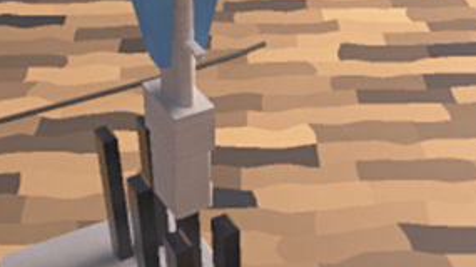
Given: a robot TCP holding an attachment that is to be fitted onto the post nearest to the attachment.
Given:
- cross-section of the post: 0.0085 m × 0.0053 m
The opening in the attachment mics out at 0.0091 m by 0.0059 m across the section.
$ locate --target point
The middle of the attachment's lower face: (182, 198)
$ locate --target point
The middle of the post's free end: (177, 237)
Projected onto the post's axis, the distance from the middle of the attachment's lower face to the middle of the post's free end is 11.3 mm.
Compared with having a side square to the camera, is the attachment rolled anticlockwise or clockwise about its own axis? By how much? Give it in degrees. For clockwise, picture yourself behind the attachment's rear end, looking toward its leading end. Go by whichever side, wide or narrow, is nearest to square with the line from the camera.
26° anticlockwise
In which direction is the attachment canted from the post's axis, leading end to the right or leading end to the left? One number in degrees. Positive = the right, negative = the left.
-1
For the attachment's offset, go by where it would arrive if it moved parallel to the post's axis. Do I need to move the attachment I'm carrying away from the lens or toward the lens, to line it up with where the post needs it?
I need to move it toward the lens.
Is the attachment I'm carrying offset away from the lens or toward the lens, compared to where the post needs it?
It's offset away from the lens.
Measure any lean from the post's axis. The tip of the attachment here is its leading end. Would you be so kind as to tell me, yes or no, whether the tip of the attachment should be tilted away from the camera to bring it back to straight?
No
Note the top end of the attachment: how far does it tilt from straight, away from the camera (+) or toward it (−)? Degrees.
-2°
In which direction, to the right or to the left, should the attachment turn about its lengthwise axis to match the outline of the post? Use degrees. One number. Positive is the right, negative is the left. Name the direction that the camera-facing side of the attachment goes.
-3
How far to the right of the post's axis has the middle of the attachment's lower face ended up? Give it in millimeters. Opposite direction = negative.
2.2
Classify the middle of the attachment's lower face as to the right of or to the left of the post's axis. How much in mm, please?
2.2 mm right
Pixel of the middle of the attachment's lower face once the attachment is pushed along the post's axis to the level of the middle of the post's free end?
(185, 229)
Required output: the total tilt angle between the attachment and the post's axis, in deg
2
